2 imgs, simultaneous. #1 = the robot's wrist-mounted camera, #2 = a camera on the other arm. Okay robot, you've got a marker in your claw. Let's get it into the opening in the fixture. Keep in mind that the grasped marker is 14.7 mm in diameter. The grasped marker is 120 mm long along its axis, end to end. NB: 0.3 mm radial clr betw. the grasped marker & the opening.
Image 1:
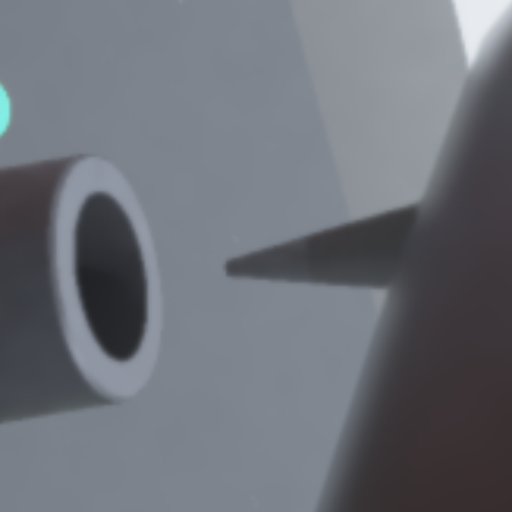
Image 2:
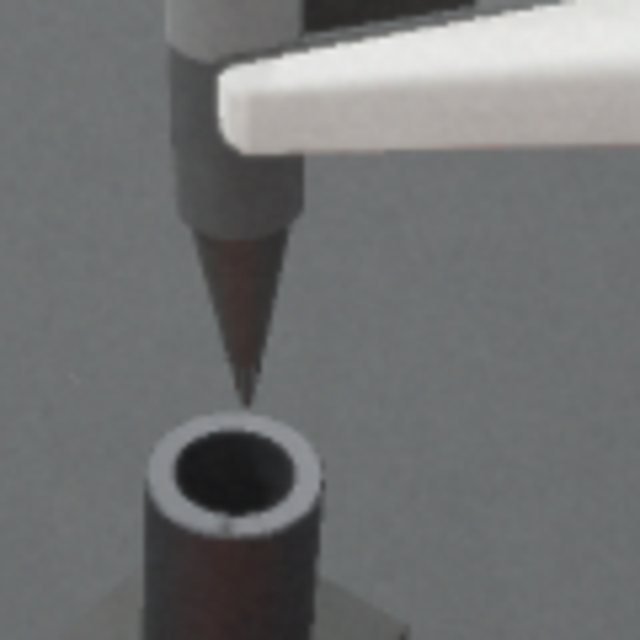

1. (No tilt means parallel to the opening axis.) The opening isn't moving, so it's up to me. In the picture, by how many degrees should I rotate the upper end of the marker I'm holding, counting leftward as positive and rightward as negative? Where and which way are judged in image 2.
-3.7°
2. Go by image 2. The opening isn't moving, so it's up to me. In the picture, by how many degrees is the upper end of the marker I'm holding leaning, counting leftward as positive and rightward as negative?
3.7°
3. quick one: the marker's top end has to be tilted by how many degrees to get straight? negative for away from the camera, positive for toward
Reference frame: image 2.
+3.6°
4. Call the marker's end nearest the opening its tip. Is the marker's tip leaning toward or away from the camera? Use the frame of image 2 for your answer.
It's leaning toward the camera.
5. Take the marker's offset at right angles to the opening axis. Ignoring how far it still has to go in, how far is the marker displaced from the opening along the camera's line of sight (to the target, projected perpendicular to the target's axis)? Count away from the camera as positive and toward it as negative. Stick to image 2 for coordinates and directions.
+1.1 mm
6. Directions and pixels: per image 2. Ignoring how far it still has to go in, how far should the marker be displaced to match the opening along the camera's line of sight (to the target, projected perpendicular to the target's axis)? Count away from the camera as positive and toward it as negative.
-1.1 mm
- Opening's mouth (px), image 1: (112, 276)
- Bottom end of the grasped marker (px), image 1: (227, 268)
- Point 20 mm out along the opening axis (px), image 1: (334, 237)
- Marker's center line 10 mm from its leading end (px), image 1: (342, 255)
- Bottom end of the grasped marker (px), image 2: (246, 404)
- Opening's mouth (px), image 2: (234, 472)
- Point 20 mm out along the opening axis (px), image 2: (240, 351)
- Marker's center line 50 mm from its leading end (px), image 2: (234, 51)
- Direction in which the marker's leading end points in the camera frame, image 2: [0.05, 0.70, 0.71]
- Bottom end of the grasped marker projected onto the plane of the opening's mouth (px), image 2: (243, 466)
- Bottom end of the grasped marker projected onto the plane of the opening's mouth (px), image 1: (109, 289)
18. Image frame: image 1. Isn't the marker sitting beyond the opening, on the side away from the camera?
No
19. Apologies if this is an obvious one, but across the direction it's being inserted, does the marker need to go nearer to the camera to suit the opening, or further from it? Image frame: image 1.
further
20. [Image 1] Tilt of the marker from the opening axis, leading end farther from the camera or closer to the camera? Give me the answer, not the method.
Closer
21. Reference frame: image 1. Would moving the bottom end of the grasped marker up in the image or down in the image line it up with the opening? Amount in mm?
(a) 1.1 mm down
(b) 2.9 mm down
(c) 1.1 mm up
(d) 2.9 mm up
c
